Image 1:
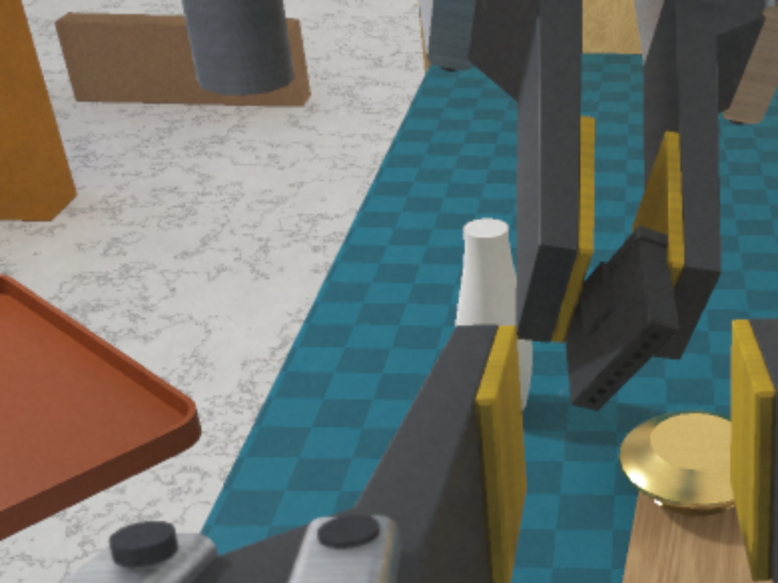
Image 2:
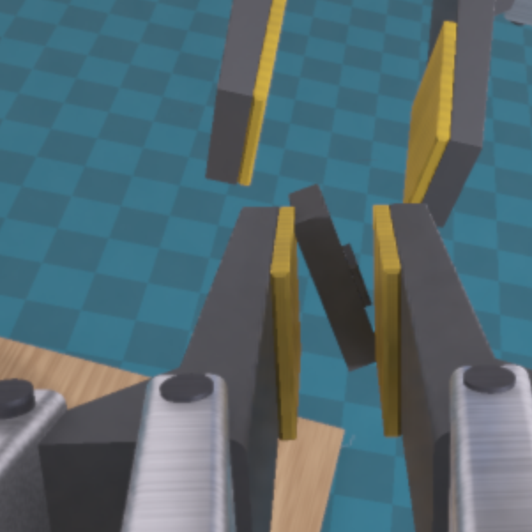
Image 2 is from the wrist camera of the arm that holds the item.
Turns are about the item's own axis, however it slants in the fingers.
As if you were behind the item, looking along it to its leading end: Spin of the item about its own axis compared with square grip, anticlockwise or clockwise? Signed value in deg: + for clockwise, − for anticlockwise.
-18
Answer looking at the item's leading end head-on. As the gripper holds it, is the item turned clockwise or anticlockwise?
Clockwise
